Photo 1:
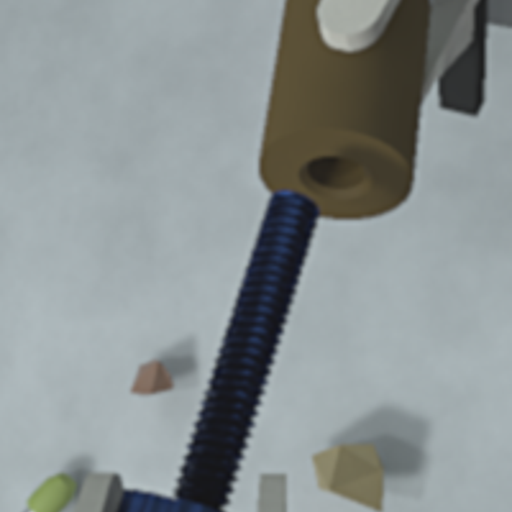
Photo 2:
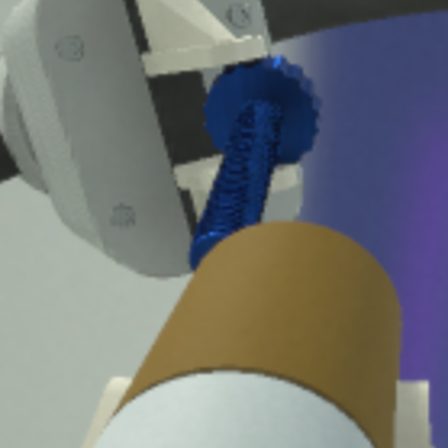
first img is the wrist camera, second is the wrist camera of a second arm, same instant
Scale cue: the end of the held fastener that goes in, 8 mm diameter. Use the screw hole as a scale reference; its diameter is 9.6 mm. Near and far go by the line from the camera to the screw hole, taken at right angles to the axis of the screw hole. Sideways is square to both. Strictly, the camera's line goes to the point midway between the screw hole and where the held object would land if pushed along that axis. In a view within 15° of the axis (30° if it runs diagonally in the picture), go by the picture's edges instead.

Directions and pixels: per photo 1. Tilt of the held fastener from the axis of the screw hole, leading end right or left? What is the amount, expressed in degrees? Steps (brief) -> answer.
Leading end at (295, 205)
30 mm back along its center line: (233, 396)
If it were straight, that would be at (266, 402)
The difference has a component of 33.1 px left
At about 7.49 px/mm, that's 33.1 / 7.49 = 4.4 mm
Its rear end leans asin(4.4 / 30) = 8° that way, so its leading end points right
=> Right, 8 deg
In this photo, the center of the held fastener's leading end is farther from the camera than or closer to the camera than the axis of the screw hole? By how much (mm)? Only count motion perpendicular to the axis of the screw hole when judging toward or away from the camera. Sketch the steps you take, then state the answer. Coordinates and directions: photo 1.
Photo 1: leading end at (295, 205), screw hole at (335, 178)
Photo 2: leading end at (218, 262), screw hole at (294, 322)
Let g be the gap along the axis, d the offset away from photo 1's camera, and s the offset to the right in photo 1
s ≈ -5.5 mm
In photo 1 it looks 4.3 mm out along the axis: 0.84 g + 0.55 d + 0.01 s = 4.3
In photo 2 it looks -11.2 mm across the axis (right is positive): 0.84 d + 0.55 s = -11.2
Solving: g = 11.6 mm, d = -9.7 mm
=> Closer, 9.7 mm
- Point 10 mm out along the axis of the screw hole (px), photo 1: (328, 234)
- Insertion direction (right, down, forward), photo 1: [0.12, -0.96, 0.26]
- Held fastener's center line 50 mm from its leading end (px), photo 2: (264, 111)
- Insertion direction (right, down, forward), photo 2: [0.00, 0.45, -0.89]
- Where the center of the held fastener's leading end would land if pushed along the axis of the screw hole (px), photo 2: (198, 301)
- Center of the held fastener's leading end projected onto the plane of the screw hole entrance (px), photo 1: (305, 136)
